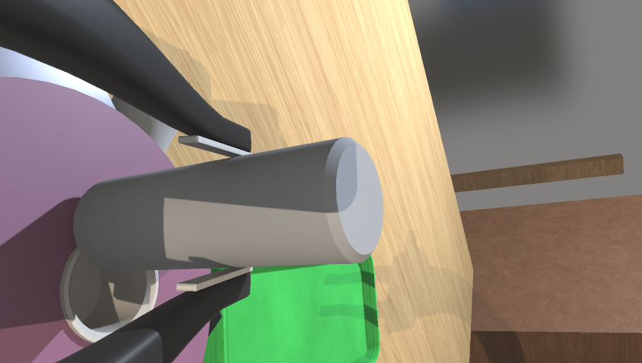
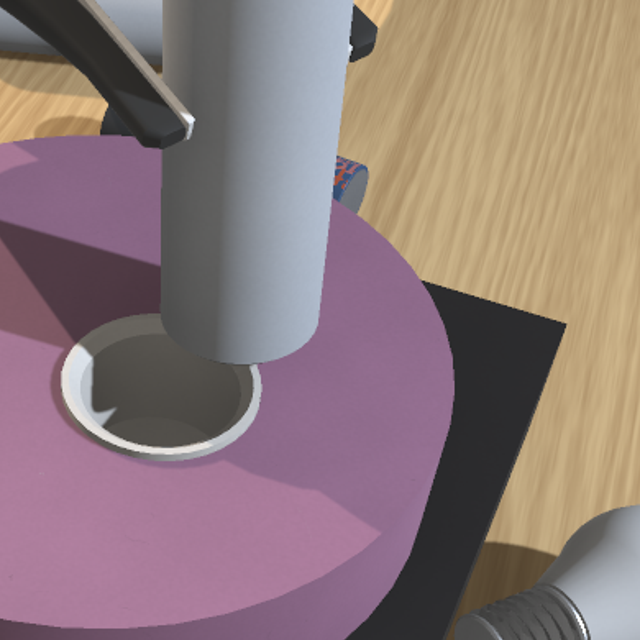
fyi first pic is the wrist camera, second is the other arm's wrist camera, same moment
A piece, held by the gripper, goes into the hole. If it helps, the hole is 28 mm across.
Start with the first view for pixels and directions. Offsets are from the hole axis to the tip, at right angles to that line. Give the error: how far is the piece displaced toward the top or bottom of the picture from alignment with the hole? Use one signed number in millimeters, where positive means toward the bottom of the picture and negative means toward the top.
-18.2 mm
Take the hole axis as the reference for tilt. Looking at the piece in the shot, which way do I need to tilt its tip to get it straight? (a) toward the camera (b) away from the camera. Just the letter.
a
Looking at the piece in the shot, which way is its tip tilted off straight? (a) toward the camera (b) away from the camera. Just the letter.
b
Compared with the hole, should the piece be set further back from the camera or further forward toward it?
Further back
